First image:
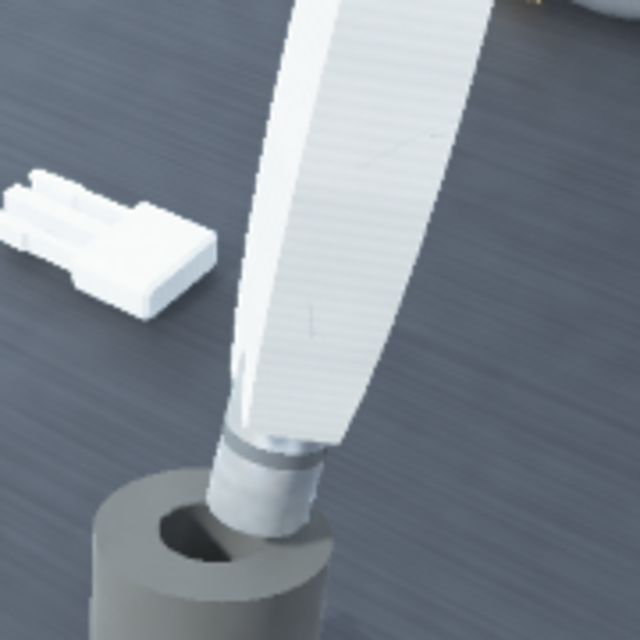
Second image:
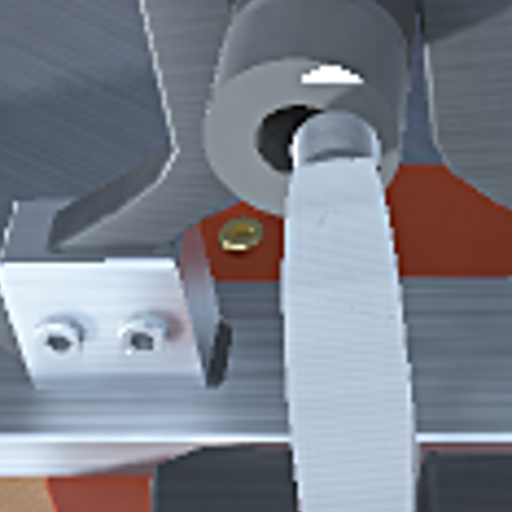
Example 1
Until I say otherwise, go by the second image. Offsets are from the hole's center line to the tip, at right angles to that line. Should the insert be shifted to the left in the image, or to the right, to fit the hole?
It should be shifted to the left.

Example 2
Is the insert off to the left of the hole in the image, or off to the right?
It's off to the right.

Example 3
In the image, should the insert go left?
Yes

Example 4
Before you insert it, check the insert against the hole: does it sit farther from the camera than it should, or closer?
Closer

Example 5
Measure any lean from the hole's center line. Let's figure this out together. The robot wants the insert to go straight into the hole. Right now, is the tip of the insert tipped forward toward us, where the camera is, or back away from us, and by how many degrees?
Back away from us, 3 degrees.

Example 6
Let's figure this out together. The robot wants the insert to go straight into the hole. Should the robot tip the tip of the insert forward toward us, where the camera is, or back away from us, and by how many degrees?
Forward toward us, 3 degrees.

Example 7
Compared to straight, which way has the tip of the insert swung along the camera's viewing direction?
Away from the camera

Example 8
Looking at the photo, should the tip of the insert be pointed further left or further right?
It should be pointed further right.
